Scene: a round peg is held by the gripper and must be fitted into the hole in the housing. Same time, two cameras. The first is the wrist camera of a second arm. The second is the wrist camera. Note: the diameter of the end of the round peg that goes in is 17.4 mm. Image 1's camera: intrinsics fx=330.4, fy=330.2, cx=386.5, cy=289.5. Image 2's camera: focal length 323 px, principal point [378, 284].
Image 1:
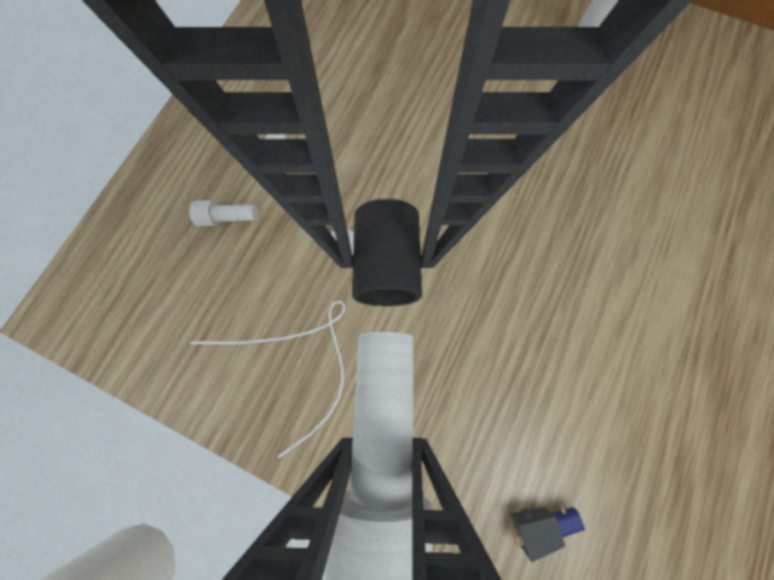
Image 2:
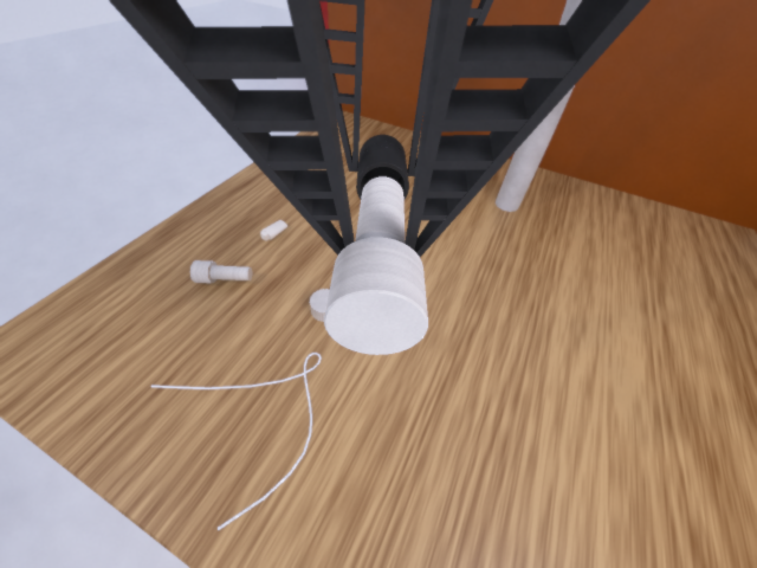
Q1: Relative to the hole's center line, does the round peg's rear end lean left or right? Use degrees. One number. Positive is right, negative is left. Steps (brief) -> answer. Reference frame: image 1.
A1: Tip at [385, 336]
50 mm back along its center line: [380, 517]
If it were straight, that would be at [386, 518]
The difference has a component of 6.2 px left
At about 3.64 px/mm, that's 6.2 / 3.64 = 1.7 mm
Its rear end leans asin(1.7 / 50) = 2° that way, so its tip points right
=> -2

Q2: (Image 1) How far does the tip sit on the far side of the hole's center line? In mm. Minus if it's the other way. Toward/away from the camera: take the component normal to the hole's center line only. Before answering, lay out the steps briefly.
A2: Image 1: tip at [385, 336], hole at [387, 298]
Image 2: tip at [382, 196], hole at [382, 188]
Let g be the gap along the axis, d the offset away from image 1's camera, and s the offset to the right in image 1
s ≈ -0.5 mm
In image 1 it looks 12.3 mm out along the axis: 0.96 g + 0.27 d = 12.3
In image 2 it looks 3.2 mm out along the axis: 0.48 g + 0.87 d + 0.09 s = 3.2
Solving: g = 13.9 mm, d = -4.0 mm
=> -4.0
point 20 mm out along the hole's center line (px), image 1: [387, 357]
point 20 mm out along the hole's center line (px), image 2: [383, 212]
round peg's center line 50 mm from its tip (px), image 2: [378, 281]
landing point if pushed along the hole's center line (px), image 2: [382, 180]
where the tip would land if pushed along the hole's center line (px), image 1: [385, 295]
